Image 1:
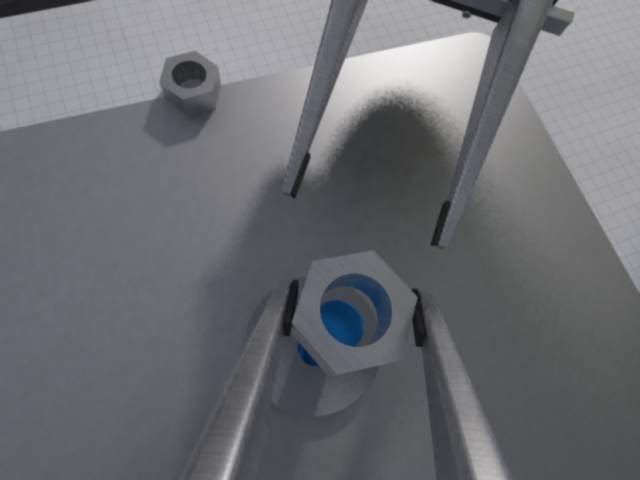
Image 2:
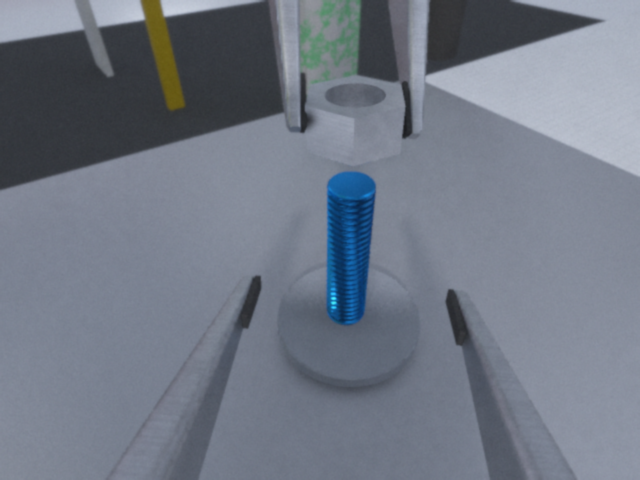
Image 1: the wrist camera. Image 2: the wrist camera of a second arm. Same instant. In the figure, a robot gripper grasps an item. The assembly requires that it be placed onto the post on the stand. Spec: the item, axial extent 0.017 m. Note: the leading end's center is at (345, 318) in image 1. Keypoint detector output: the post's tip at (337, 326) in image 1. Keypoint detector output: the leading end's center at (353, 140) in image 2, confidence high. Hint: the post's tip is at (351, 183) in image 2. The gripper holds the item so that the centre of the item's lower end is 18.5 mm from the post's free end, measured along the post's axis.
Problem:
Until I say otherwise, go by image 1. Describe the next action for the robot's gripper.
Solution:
It's lined up and straight, so guide it straight on.
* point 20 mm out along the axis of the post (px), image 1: (346, 317)
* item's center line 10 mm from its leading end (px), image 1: (351, 313)
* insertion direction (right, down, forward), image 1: [-0.11, 0.33, 0.94]
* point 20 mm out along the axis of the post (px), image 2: (354, 137)
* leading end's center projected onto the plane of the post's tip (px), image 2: (351, 183)
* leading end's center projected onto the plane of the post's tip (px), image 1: (337, 326)
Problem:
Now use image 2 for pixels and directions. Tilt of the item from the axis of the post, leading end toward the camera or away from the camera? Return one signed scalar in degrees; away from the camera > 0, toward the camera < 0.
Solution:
0
